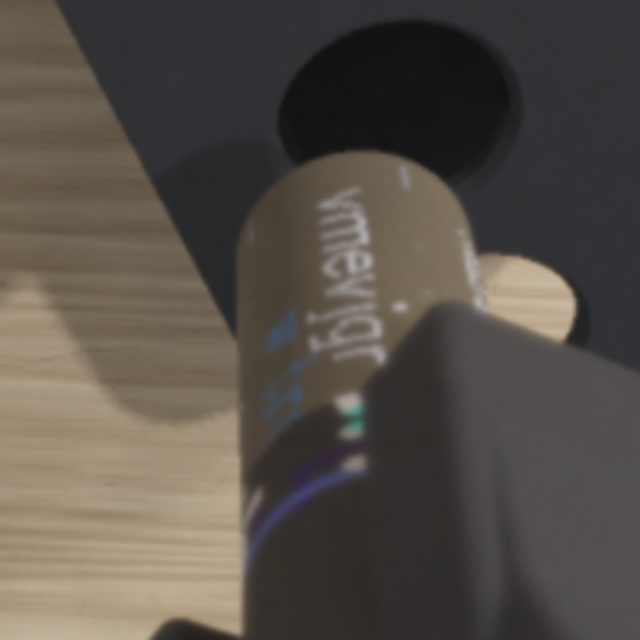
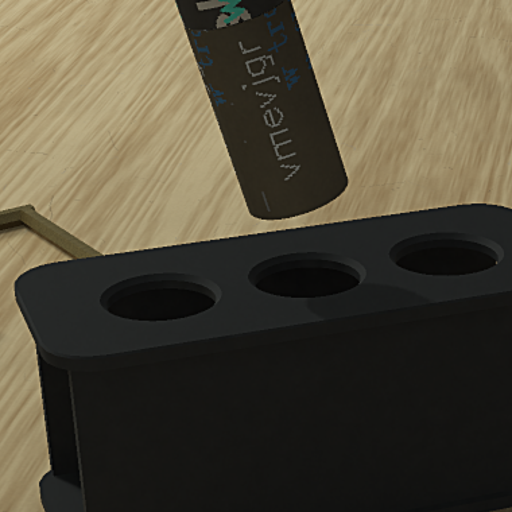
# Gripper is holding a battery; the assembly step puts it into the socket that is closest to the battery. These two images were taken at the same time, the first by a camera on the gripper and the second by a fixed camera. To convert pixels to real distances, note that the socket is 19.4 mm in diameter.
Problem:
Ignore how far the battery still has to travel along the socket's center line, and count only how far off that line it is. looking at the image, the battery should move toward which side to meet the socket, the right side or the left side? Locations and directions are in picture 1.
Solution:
the right side
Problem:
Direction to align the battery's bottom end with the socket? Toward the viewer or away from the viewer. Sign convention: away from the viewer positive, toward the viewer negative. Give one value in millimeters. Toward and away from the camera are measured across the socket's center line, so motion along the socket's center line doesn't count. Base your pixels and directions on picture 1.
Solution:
1.3
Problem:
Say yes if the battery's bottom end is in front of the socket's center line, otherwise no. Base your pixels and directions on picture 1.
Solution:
yes
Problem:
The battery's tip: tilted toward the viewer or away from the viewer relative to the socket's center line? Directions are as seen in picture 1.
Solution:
away
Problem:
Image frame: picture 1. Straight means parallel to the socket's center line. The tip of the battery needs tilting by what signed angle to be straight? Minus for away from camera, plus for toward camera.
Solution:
+15°
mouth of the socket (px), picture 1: (393,127)
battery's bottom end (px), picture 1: (353,258)
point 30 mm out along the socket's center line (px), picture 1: (433,383)
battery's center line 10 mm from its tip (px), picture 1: (361,321)
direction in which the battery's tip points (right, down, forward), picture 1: [0.07, -0.60, 0.80]
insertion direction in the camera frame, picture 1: [0.01, -0.79, 0.62]
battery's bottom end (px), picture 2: (299,197)
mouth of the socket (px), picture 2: (307,274)
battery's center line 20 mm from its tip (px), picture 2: (263,91)
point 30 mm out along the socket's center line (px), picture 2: (300,114)
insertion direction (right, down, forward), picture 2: [0.01, 0.87, 0.49]
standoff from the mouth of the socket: 16.6 mm
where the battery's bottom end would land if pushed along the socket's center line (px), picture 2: (303,284)
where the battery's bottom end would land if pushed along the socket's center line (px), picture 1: (336,125)
